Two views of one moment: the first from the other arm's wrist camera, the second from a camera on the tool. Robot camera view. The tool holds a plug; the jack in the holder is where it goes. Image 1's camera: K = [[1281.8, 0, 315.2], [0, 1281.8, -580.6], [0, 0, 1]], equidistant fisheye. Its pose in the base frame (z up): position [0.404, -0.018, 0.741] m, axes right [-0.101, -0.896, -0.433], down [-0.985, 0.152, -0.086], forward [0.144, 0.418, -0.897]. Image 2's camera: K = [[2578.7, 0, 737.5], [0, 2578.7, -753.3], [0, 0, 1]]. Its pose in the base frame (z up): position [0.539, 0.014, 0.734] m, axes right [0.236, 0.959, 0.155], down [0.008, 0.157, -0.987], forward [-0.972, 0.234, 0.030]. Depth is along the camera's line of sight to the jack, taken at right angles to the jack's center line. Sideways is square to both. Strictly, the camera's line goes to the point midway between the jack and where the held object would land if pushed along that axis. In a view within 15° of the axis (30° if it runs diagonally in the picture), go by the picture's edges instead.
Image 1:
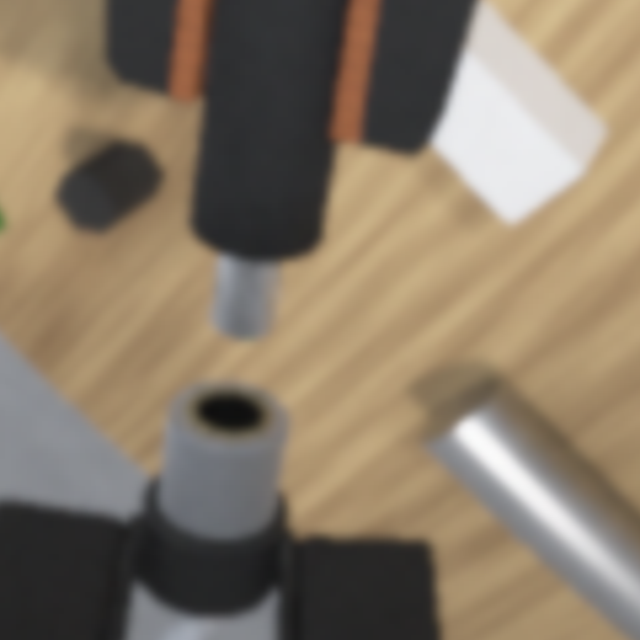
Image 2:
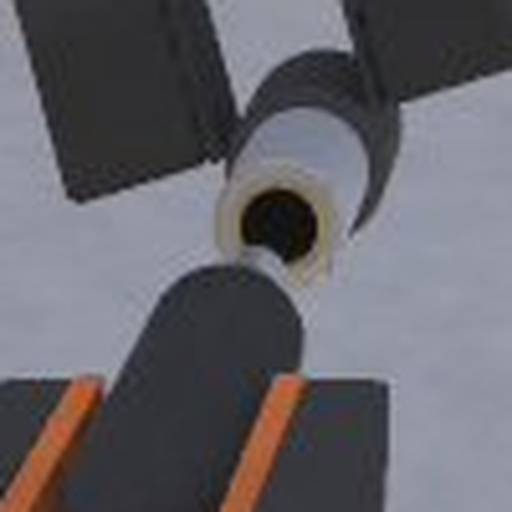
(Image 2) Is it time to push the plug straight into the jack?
Yes. It's lined up and straight, so push it straight in.
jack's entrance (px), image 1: [229, 412]
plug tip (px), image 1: [241, 328]
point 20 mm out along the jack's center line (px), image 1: [254, 240]
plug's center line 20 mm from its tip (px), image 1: [268, 137]
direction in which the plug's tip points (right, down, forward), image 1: [-0.13, 0.99, -0.08]
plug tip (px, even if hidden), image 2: [254, 278]
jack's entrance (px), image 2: [278, 226]
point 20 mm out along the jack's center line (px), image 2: [229, 334]
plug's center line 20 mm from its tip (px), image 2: [199, 399]
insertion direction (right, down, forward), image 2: [0.00, 0.00, 1.00]
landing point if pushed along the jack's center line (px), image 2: [278, 225]
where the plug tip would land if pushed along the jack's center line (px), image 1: [229, 413]
